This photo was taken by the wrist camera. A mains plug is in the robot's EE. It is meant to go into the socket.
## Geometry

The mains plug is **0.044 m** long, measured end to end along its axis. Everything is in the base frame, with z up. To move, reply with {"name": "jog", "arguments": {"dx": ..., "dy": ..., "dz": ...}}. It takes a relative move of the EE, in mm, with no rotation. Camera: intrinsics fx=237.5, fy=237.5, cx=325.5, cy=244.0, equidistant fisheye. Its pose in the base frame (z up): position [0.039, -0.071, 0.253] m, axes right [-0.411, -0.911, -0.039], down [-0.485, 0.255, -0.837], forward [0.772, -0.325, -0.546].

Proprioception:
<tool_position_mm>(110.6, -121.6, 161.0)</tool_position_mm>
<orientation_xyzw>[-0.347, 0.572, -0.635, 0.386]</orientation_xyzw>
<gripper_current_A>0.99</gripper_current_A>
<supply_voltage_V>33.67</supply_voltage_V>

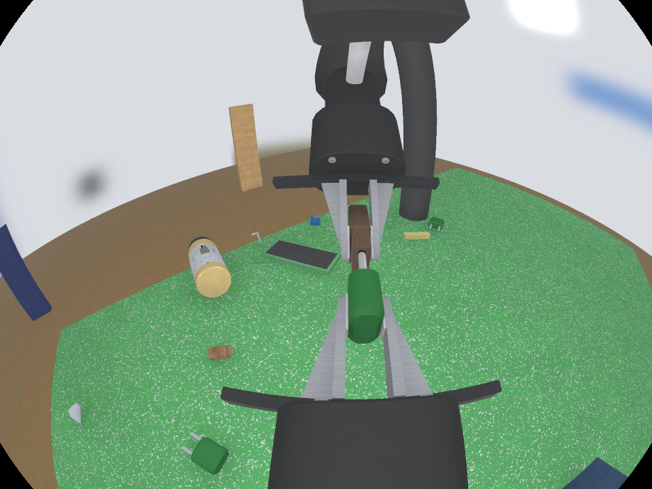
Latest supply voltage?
33.67 V
